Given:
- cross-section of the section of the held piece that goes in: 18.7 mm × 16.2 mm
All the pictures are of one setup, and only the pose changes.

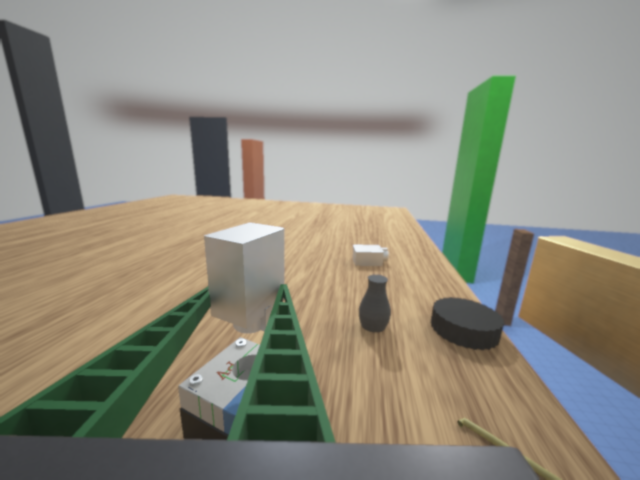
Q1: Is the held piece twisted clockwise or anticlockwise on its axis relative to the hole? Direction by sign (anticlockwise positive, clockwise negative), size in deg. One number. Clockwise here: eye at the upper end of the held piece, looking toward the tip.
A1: 0
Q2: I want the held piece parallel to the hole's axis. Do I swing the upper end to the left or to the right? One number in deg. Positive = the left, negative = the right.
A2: 0
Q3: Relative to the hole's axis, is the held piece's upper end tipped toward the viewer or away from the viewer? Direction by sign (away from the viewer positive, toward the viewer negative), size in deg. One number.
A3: 0
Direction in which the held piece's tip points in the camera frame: [-0.03, 0.96, 0.28]

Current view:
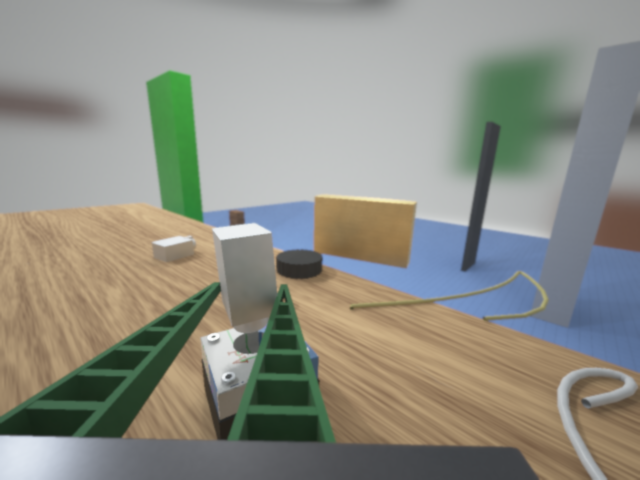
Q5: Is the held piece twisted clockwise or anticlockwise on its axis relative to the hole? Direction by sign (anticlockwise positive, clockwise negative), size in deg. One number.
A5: -4
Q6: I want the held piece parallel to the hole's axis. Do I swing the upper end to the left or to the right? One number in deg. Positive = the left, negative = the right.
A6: -4
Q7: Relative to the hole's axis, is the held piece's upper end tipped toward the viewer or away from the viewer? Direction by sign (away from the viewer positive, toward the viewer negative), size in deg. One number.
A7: 3
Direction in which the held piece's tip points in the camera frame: [0.05, 0.97, 0.23]

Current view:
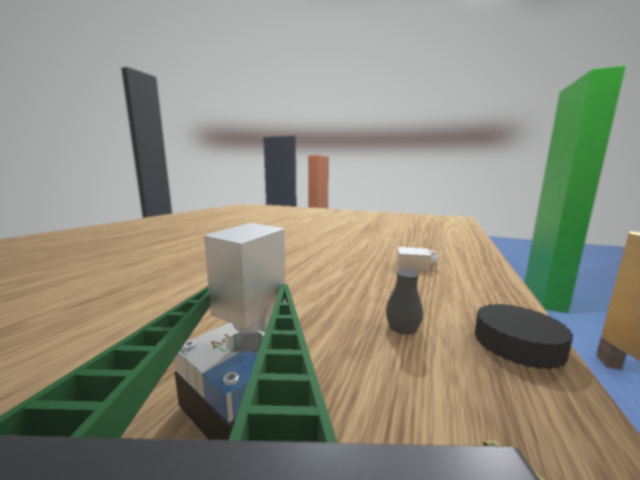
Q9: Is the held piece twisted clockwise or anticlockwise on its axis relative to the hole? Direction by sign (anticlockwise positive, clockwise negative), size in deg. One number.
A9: 12
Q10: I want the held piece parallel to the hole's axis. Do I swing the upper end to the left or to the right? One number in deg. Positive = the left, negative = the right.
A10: 1
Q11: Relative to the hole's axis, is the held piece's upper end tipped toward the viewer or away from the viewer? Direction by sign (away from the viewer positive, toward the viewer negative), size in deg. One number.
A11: -3
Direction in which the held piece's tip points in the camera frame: [-0.03, 0.96, 0.28]

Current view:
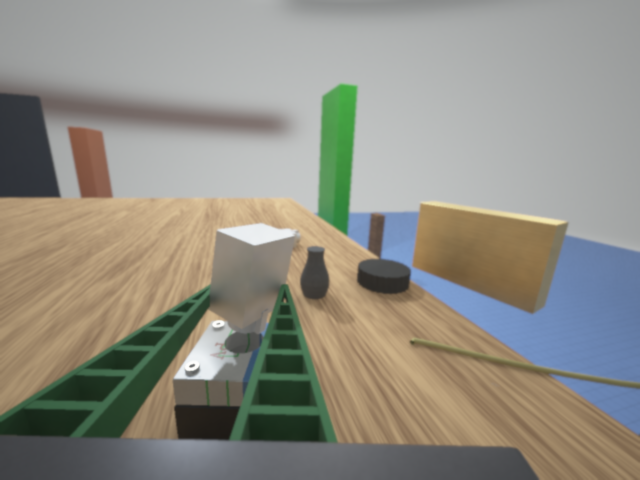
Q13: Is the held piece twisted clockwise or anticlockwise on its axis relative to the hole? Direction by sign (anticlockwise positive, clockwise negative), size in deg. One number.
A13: -28
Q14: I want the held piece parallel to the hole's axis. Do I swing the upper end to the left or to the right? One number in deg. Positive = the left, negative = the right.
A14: 9
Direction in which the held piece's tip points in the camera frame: [-0.20, 0.94, 0.26]

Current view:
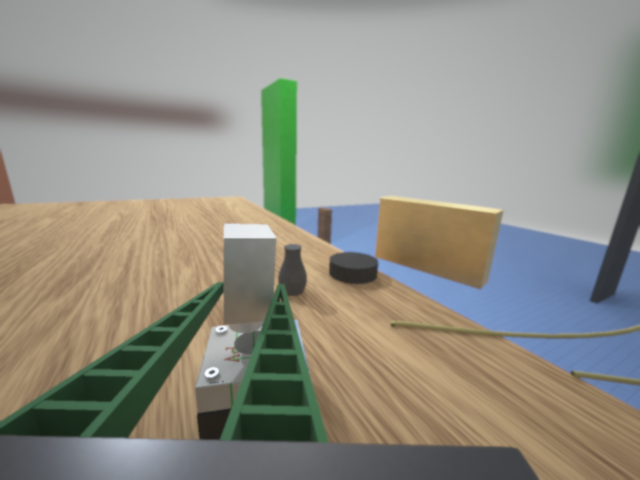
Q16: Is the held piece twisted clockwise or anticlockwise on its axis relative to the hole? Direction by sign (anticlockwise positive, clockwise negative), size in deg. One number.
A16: 6
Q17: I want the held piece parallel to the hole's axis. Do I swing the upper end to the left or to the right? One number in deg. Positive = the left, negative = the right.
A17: 4
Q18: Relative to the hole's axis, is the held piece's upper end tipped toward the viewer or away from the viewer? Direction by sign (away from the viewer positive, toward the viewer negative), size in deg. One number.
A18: 2
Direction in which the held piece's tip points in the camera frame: [-0.08, 0.97, 0.23]

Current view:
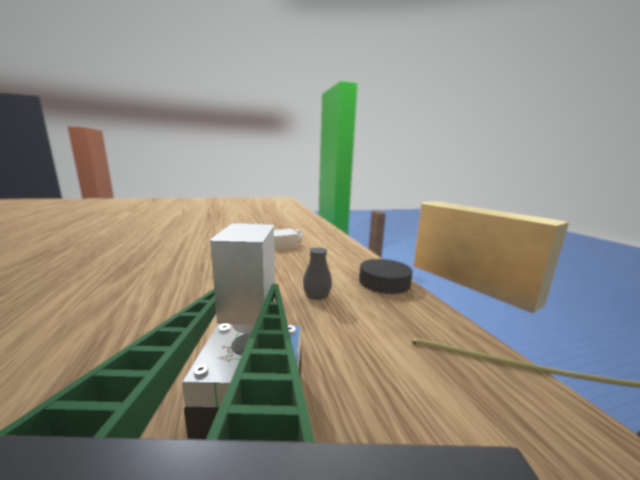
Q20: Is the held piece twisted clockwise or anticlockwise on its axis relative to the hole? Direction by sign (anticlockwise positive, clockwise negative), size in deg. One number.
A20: 0
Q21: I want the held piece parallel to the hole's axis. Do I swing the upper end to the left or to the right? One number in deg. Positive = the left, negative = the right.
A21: 0
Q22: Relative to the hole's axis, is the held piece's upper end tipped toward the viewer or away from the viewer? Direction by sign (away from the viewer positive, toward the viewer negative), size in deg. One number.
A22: 0
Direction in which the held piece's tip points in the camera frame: [-0.03, 0.96, 0.28]
